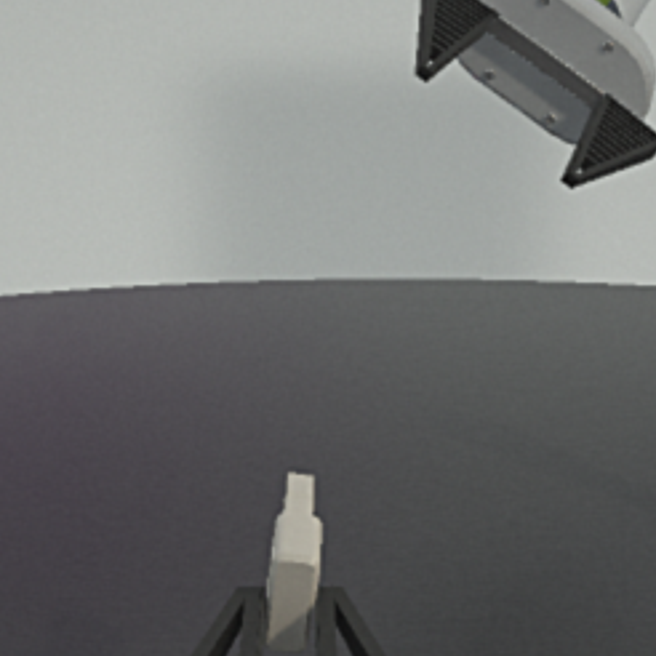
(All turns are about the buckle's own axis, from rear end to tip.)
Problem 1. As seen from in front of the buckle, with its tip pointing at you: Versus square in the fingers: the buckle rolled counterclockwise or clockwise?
Counterclockwise
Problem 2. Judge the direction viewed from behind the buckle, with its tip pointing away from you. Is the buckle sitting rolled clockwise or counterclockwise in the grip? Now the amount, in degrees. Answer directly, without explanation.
Clockwise, 8 degrees
